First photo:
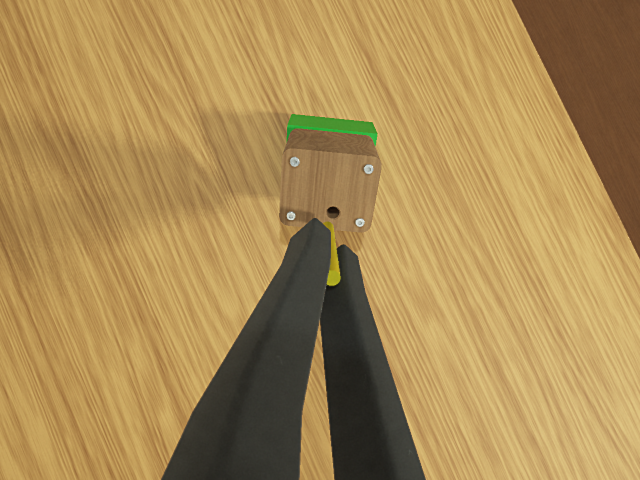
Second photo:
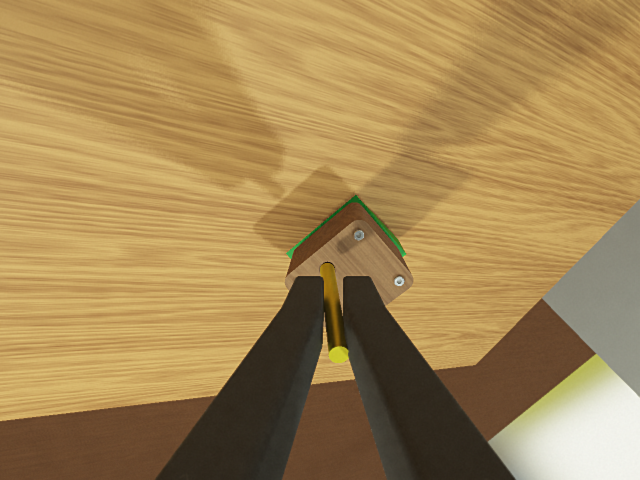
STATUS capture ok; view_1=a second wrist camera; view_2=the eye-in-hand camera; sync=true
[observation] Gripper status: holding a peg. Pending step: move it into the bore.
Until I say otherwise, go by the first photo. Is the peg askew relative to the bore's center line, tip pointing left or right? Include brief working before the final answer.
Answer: Tip at [327, 227]
30 mm back along its center line: [329, 255]
If it were straight, that would be at [327, 265]
The difference has a component of 2.8 px right
At about 2.74 px/mm, that's 2.8 / 2.74 = 1.0 mm
Its tail end leans asin(1.0 / 30) = 2° that way, so its tip points left
Final answer: left
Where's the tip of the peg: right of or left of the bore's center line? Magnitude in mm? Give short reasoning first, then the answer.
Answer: Tip at [327, 227], bore at [332, 213]
Gap along the axis ≈ 9.3 mm
Pushed straight in, it lands at [327, 218]
Its miss has a component of 5.5 px left
Scale that way ≈ 2.2 px/mm
Offset = 5.5 / 2.2 = 2.5 mm
Final answer: left, 2.5 mm
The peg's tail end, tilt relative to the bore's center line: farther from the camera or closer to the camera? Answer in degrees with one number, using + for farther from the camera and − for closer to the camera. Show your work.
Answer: Tip at [327, 227]
30 mm back along its center line: [329, 255]
If it were straight, that would be at [327, 265]
The difference has a component of 9.6 px closer to the camera
At about 2.32 px/mm, that's 9.6 / 2.32 = 4.1 mm
Its tail end leans asin(4.1 / 30) = 8° that way, so its tip points farther from the camera
Final answer: -8
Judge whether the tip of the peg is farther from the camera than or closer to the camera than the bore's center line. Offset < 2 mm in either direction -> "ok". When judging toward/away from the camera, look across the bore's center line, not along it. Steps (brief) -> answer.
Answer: The first photo: tip at [327, 227], bore at [332, 213]
The second photo: tip at [327, 269], bore at [327, 269]
Let g be the gap along the axis, d the offset away from the first photo's camera, and s the offset to the right in the first photo
s ≈ -2.5 mm
In the first photo it looks 6.2 mm out along the axis: 0.43 g + 0.9 d + 0.02 s = 6.2
In the second photo it looks 0.1 mm out along the axis: 0.36 g - 0.61 d + 0.71 s = 0.1
Solving: g = 9.4 mm, d = 2.5 mm
Final answer: farther
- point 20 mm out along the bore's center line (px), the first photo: [333, 234]
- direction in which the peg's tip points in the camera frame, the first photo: [-0.01, -0.37, 0.93]
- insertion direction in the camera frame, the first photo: [0.02, -0.49, 0.87]
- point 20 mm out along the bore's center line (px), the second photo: [326, 289]
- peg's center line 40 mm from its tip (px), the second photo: [336, 335]
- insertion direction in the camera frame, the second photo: [0.03, -0.29, 0.96]
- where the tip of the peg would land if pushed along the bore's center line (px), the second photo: [327, 260]
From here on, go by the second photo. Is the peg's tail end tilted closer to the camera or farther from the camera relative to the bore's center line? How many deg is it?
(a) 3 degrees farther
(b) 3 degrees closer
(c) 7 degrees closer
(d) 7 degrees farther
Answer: d
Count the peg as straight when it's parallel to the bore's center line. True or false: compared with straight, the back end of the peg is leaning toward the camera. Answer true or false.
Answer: false
